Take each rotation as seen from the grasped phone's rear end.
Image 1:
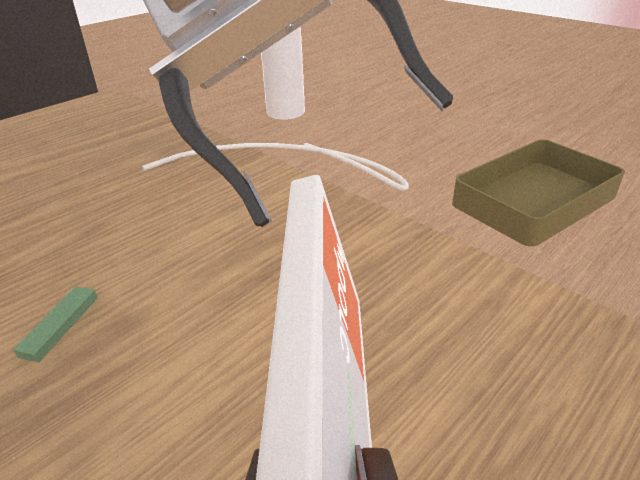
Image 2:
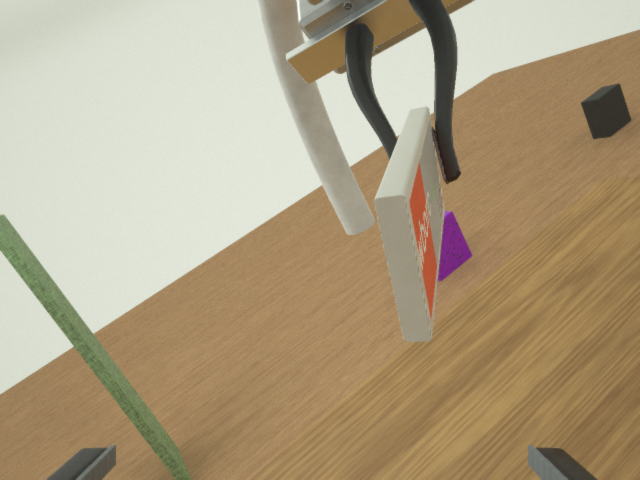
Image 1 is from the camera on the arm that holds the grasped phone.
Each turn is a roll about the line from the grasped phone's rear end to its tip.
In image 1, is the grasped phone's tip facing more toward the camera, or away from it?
away
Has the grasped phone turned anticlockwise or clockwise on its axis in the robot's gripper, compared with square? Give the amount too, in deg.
16° anticlockwise
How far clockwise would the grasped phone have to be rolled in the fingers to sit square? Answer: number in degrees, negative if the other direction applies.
+16
